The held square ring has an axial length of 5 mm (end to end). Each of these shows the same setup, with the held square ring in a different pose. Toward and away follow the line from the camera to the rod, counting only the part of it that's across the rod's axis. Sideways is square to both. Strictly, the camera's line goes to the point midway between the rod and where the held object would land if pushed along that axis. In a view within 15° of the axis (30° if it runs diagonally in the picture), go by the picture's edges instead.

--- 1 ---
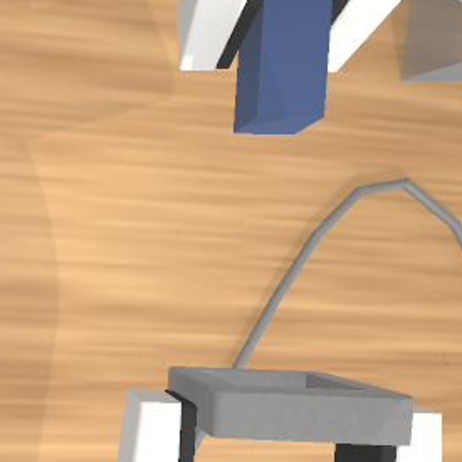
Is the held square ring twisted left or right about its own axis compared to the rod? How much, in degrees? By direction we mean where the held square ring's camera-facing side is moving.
0 deg
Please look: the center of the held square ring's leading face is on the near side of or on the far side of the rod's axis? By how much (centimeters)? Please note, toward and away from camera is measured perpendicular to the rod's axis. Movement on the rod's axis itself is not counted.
near side, 0.07 cm
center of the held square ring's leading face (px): (274, 378)
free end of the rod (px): (276, 125)
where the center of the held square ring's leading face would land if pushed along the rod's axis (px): (292, 122)
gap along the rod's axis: 2.81 cm

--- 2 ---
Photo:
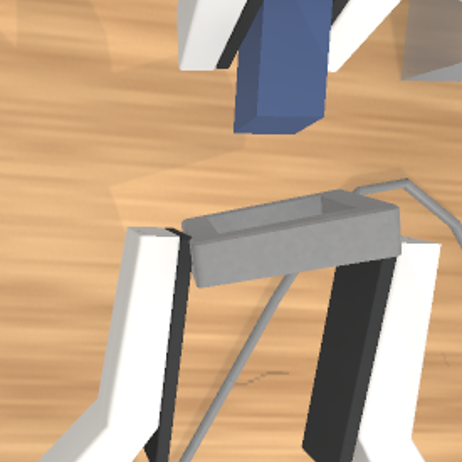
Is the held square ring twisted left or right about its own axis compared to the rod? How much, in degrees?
left, 12 deg
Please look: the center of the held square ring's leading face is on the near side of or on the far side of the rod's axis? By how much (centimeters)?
far side, 0.14 cm
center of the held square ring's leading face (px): (272, 213)
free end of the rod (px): (276, 125)
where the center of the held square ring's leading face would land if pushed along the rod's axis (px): (278, 128)
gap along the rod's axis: 0.94 cm

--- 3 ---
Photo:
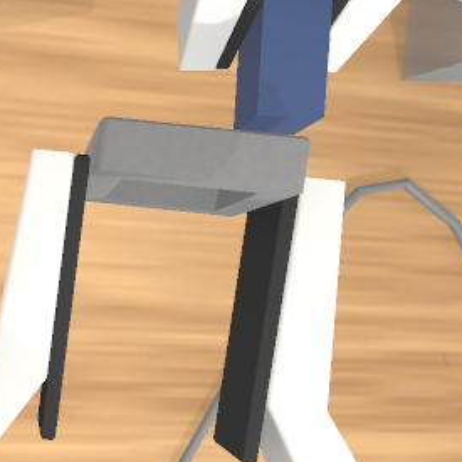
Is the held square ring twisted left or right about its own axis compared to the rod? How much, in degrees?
0 deg
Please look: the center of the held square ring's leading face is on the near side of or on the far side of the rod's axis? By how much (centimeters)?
near side, 0.69 cm
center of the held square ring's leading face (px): (179, 150)
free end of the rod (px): (276, 125)
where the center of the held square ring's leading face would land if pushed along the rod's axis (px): (181, 114)
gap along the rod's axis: 0.37 cm

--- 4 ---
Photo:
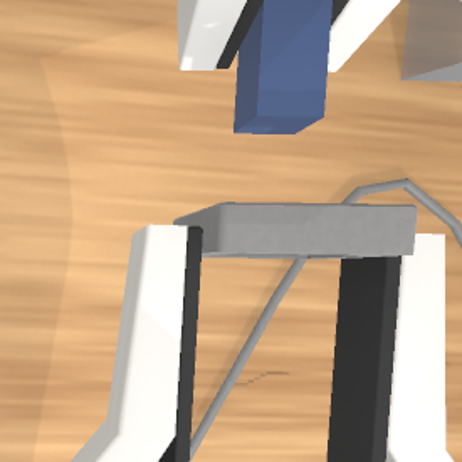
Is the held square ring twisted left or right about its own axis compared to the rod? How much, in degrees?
0 deg
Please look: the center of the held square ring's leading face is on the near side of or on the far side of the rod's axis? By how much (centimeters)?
far side, 0.13 cm
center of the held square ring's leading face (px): (279, 212)
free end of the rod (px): (276, 125)
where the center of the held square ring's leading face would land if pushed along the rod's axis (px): (284, 128)
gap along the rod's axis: 0.94 cm

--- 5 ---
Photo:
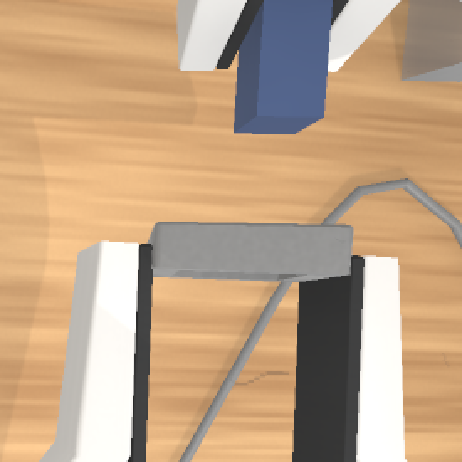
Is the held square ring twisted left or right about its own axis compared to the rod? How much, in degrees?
left, 10 deg
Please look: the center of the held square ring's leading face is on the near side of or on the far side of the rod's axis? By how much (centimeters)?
far side, 0.17 cm
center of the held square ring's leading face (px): (235, 233)
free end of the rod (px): (276, 125)
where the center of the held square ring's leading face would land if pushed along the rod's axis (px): (241, 132)
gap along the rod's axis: 1.17 cm

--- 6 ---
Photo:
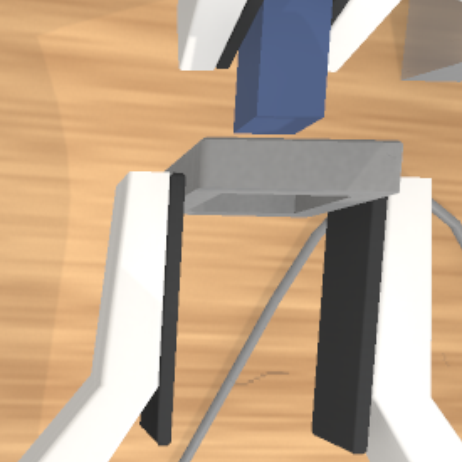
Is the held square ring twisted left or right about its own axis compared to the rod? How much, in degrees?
0 deg
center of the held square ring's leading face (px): (263, 160)
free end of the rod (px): (276, 125)
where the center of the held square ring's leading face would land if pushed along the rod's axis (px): (266, 125)
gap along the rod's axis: 0.37 cm

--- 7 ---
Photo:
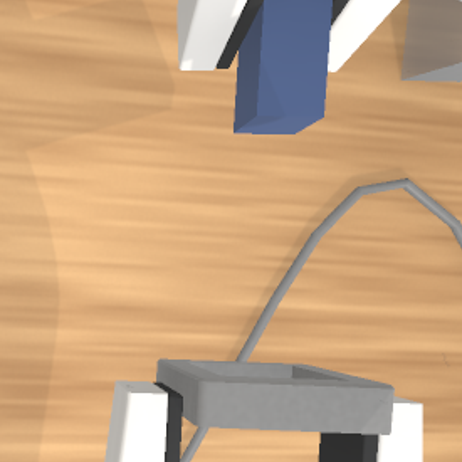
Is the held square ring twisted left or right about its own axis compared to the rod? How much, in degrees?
0 deg
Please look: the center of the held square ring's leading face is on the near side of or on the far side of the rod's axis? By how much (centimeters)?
0.00 cm
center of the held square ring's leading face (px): (259, 370)
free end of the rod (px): (276, 125)
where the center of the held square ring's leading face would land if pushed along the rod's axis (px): (276, 125)
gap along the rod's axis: 2.73 cm

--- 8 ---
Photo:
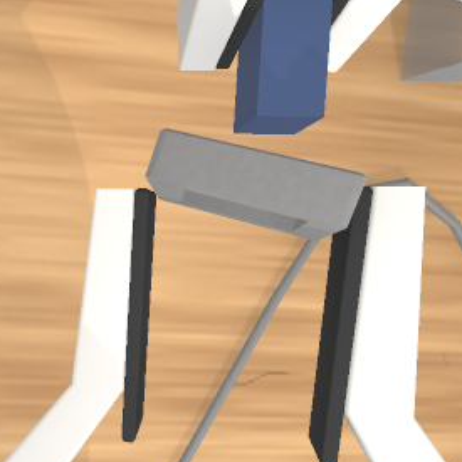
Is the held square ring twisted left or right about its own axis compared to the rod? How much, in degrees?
left, 17 deg
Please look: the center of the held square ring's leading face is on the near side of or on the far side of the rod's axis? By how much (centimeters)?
near side, 0.24 cm
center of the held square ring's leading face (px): (253, 167)
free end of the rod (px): (276, 125)
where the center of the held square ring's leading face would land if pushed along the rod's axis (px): (256, 121)
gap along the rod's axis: 0.49 cm
